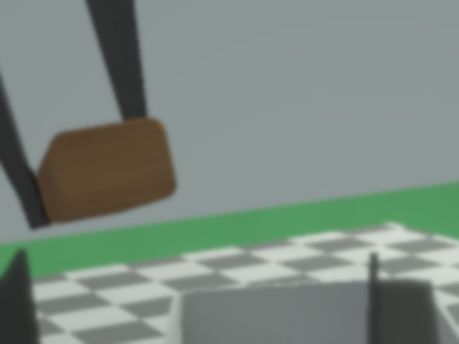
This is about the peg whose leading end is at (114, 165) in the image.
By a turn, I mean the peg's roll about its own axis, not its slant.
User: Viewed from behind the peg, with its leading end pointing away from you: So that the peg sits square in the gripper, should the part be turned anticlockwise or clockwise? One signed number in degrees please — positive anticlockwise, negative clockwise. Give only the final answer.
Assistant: -5

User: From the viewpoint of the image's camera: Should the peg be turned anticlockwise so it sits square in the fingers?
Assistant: Yes

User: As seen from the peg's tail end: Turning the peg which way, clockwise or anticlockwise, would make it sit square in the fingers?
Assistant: Clockwise

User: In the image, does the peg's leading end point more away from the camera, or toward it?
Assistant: Toward
